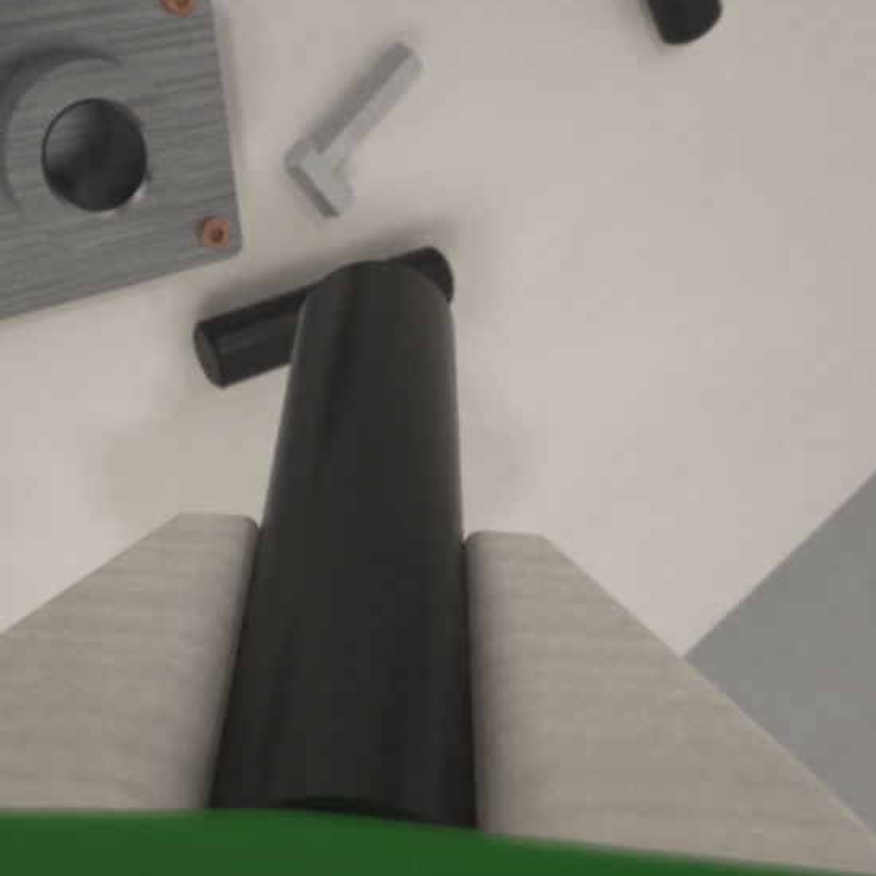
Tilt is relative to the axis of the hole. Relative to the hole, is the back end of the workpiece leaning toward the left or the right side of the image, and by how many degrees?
Toward the left side, 33 degrees
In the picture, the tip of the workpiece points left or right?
right
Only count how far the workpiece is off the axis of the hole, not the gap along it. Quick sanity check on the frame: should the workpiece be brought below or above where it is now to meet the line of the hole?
Below
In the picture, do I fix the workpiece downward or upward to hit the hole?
Fix it downward in the picture.
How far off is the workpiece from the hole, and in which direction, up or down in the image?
5 mm up
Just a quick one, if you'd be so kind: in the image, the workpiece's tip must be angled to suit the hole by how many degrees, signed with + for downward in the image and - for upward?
+4°
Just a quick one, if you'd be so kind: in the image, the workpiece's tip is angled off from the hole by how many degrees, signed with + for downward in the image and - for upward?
-4°
